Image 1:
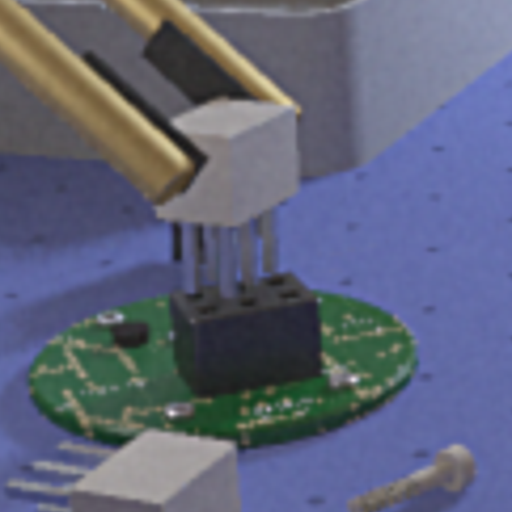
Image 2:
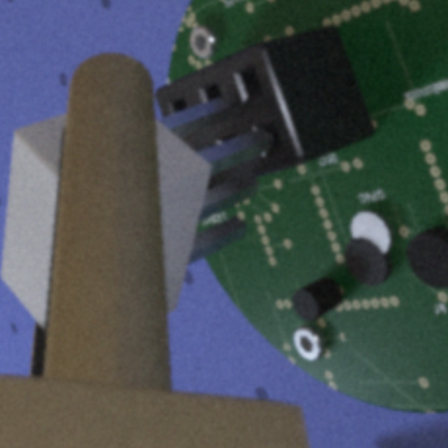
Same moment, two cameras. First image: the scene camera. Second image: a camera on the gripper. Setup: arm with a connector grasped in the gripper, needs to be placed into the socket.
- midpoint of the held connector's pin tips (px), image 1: (232, 281)
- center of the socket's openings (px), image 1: (243, 295)
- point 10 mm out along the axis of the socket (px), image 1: (239, 246)
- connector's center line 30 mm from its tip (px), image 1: (224, 131)
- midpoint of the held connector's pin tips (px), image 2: (232, 167)
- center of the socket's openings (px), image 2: (221, 124)
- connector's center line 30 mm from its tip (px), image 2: (61, 241)
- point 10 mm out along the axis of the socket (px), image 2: (170, 140)
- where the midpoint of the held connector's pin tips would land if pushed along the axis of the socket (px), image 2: (236, 166)
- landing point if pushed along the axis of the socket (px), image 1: (233, 284)
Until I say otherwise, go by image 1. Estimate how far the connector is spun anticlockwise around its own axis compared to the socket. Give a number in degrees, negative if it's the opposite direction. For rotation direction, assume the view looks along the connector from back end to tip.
+43
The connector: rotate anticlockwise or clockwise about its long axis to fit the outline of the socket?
clockwise
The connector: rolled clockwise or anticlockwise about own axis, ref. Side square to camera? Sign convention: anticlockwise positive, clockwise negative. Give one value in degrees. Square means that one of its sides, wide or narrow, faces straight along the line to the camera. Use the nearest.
-31
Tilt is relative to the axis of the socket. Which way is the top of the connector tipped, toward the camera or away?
away
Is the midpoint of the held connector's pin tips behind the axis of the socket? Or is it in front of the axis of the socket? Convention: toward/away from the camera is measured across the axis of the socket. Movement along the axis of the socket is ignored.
behind
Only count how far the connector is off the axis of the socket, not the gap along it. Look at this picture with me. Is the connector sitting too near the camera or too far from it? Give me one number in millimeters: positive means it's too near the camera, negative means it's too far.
-6.2 mm
